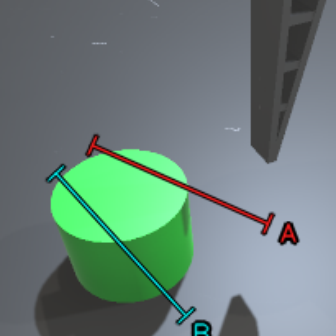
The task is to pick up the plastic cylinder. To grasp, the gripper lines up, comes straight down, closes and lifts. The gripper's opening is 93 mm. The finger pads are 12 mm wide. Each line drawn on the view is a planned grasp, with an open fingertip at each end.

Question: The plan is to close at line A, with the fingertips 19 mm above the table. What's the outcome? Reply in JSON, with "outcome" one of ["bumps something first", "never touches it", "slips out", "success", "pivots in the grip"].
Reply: {"outcome": "slips out"}
